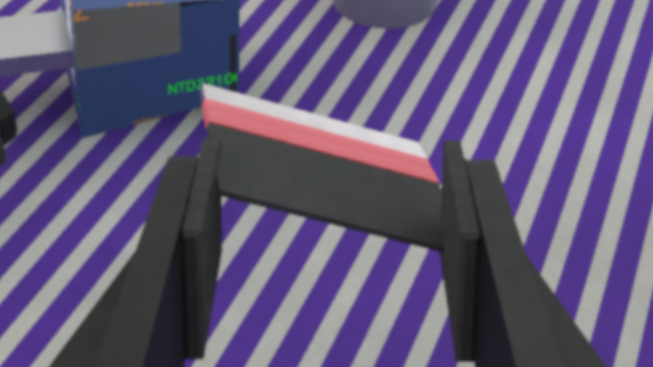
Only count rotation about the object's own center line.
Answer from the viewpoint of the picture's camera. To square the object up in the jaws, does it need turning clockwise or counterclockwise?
Counterclockwise
